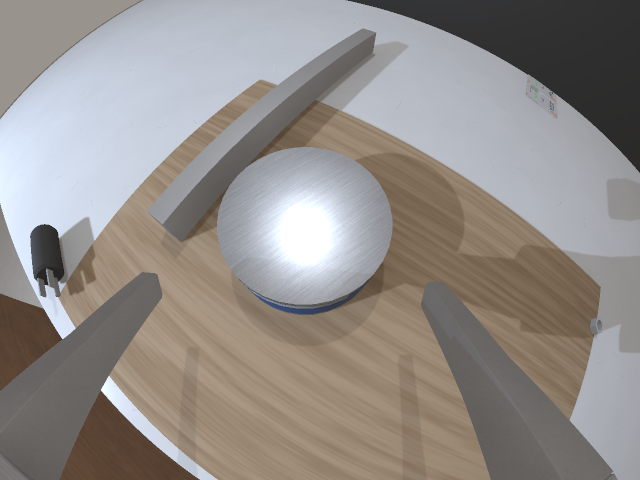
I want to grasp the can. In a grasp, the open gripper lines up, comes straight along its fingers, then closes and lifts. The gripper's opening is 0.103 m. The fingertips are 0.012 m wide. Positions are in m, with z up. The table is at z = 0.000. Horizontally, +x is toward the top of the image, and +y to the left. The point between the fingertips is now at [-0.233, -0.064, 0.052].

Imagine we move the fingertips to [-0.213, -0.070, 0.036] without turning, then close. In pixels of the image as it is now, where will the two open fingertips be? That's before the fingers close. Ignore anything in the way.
[195, 253] and [418, 258]

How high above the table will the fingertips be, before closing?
0.036 m

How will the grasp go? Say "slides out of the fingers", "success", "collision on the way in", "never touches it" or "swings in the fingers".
slides out of the fingers
